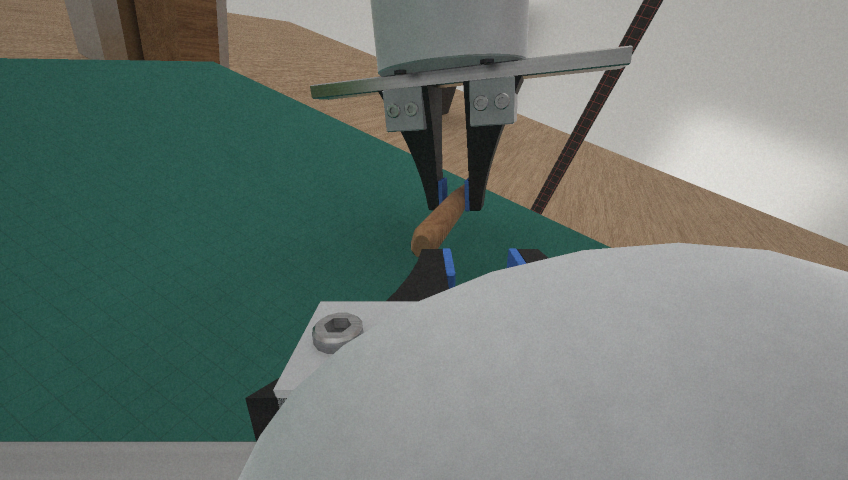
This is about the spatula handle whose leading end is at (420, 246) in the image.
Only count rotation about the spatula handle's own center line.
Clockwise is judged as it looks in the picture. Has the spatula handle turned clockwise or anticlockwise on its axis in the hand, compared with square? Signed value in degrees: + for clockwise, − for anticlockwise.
19.8
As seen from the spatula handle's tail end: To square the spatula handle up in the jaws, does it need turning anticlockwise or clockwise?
Clockwise
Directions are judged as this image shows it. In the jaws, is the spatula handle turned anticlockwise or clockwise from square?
Clockwise
